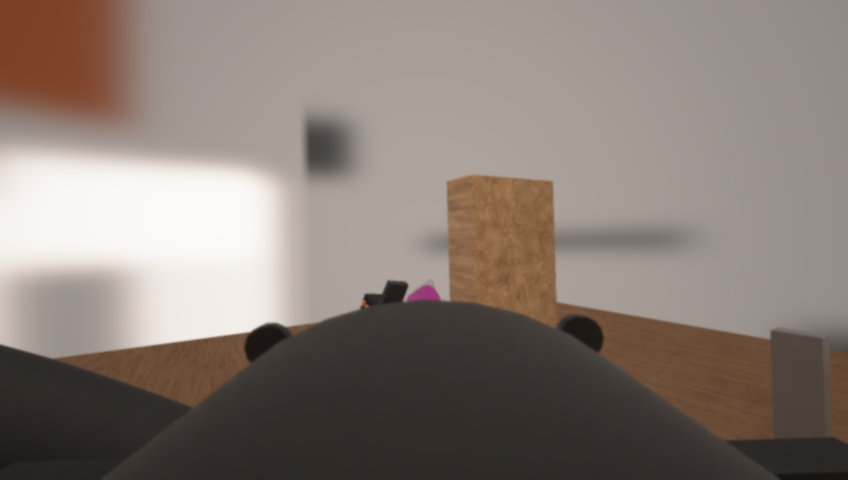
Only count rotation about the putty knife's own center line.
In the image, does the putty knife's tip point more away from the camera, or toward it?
Away
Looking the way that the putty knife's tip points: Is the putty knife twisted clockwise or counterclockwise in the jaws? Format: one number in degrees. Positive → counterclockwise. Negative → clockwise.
32
